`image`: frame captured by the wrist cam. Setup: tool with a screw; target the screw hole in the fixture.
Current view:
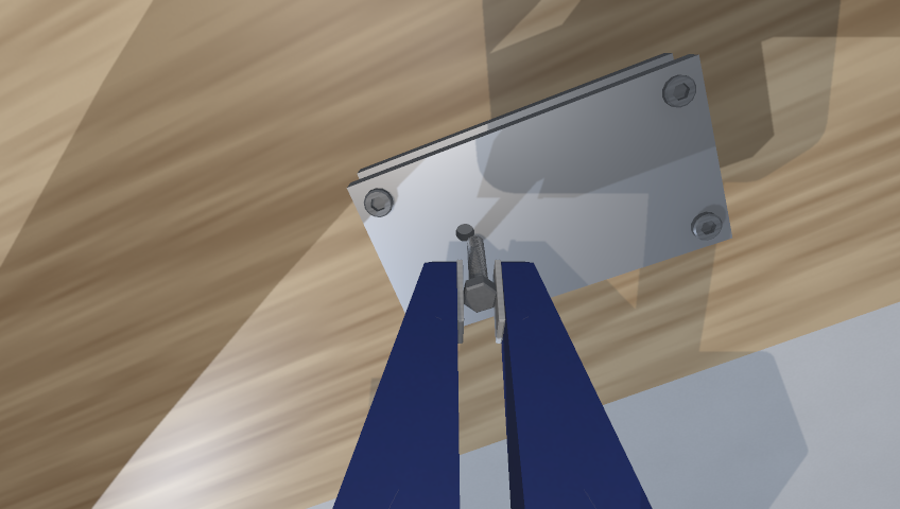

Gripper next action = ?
Swing the screw's rear end 8° toward the viewer, pivoting on its tip. Move the screw 2 mm to the left and 2 mm toward the viewer. Then push it straight in.

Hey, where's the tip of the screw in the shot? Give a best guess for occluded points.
(475, 242)

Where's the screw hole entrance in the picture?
(465, 232)

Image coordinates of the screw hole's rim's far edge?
(465, 241)

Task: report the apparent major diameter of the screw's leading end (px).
17 px

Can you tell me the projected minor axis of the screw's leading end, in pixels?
15 px

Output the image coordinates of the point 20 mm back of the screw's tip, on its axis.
(479, 291)

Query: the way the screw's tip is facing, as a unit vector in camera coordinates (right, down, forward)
[0.00, -0.50, 0.87]

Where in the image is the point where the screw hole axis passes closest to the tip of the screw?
(465, 235)

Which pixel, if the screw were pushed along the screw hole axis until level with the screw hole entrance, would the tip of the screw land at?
(474, 240)
